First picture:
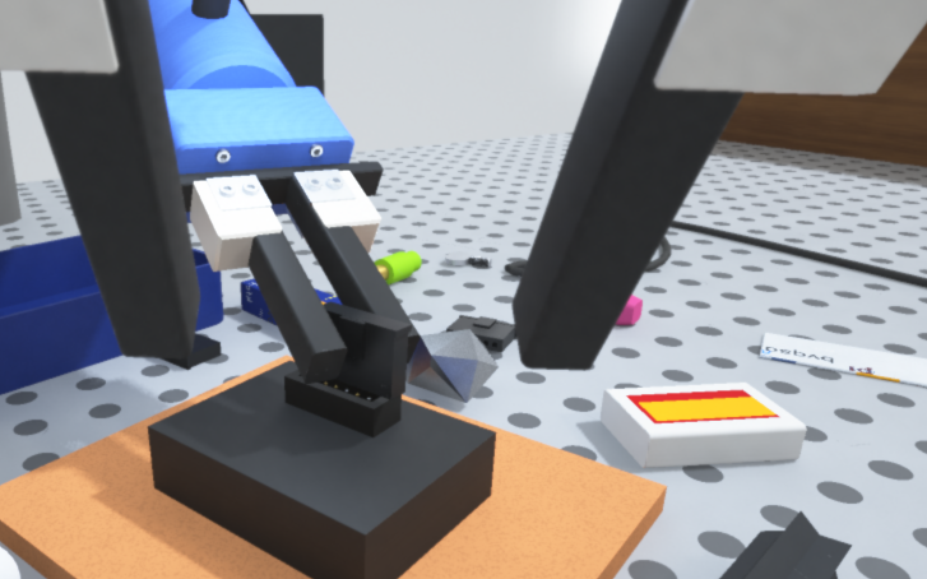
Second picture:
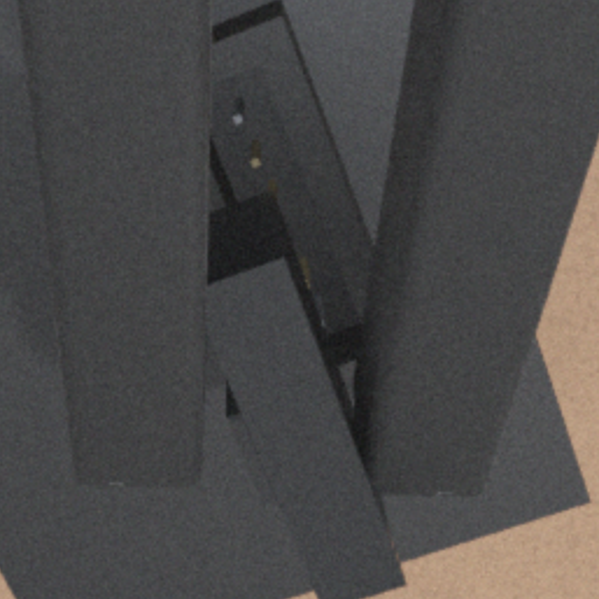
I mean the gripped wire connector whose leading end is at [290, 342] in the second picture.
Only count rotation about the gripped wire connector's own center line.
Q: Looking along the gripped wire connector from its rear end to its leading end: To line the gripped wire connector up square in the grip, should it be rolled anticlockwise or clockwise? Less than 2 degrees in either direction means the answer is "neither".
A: Clockwise

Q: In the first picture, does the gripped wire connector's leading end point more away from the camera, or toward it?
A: Away

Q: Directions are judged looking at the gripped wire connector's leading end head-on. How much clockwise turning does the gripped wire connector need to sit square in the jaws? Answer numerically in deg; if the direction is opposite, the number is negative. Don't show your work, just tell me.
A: -22.4

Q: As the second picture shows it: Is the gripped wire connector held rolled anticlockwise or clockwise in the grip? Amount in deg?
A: Anticlockwise, 22.4 degrees

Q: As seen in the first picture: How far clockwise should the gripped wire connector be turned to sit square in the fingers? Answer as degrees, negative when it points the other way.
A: 22.4
